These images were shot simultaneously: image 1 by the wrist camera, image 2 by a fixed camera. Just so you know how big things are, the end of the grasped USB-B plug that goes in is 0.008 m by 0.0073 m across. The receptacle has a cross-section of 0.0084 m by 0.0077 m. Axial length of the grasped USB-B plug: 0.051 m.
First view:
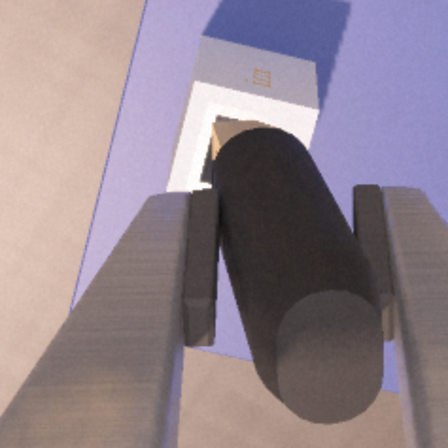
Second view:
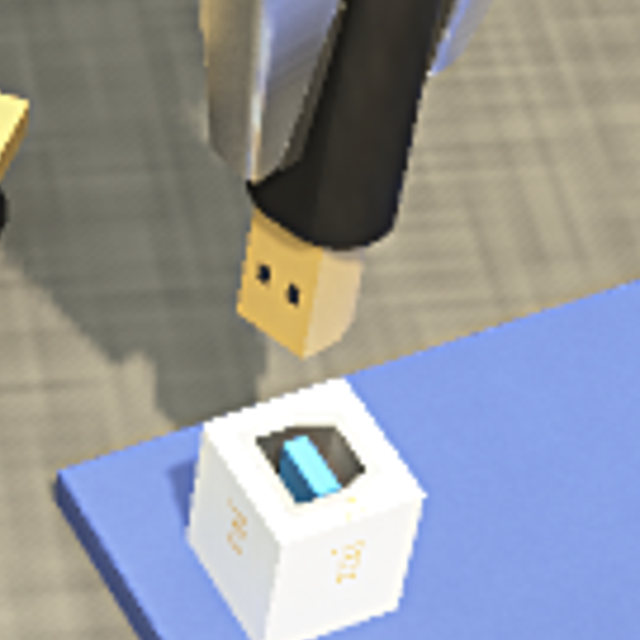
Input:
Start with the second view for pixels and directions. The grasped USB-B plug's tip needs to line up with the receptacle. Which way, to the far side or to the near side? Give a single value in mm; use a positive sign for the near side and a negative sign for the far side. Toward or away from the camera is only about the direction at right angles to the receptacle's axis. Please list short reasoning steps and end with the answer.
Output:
The second view: tip at [299, 322], receptacle at [313, 459]
The first view: tip at [248, 156], receptacle at [241, 155]
Let g be the gap along the axis, d the offset away from the second view's camera, and s the offset to the right in the second view
s ≈ -3.4 mm
In the second view it looks 11.3 mm out along the axis: 0.66 g + 0.75 d + 0.01 s = 11.3
In the first view it looks 0.0 mm out along the axis: 0.39 g - 0.62 d + 0.69 s = 0.0
Solving: g = 12.5 mm, d = 4.1 mm
Answer: 4.1
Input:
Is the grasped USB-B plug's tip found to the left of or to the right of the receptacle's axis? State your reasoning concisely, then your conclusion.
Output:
Tip at [299, 322], receptacle at [313, 459]
Gap along the axis ≈ 12.6 mm
Pushed straight in, it lands at [281, 419]
Its miss has a component of 38.3 px left
Scale that way ≈ 11.3 px/mm
Offset = 38.3 / 11.3 = 3.4 mm
Answer: Left
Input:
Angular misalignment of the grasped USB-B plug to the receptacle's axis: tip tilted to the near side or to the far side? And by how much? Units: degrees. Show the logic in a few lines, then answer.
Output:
If it were straight, the grasped USB-B plug would be seen about 44° from end-on
It's seen about 53° from end-on
Its tail end leans 53 - 44 = 9° to the far side, so its tip points to the near side
Answer: Near side, 9°
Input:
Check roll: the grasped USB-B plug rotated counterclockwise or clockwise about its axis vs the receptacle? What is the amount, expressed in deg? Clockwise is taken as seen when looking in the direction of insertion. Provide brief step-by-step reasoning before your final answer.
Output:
Across its tip, its midline runs from [266, 299] to [332, 346]
Matched to the receptacle, that would run from [276, 296] to [322, 349]
So it's rolled about 16° counterclockwise
Answer: Counterclockwise, 16°
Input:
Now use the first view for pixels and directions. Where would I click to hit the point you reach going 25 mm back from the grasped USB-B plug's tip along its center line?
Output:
[281, 236]
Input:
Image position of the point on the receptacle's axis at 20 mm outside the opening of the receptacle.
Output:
[237, 233]
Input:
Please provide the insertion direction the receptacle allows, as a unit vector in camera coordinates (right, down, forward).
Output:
[-0.03, -0.29, 0.96]
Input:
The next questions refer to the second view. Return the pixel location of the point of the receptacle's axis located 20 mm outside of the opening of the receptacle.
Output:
[343, 303]
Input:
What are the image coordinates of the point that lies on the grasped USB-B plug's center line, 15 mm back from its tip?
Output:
[325, 178]
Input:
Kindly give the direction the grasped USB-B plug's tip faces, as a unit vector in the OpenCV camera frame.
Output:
[-0.08, 0.73, 0.68]
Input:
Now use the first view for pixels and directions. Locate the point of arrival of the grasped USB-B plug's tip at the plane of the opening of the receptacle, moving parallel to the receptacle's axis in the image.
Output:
[249, 112]
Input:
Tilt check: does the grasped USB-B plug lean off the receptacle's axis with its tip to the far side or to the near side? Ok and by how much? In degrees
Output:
Far side, 6°
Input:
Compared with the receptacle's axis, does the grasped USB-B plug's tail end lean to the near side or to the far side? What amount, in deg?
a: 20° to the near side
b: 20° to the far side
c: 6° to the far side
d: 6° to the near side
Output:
d
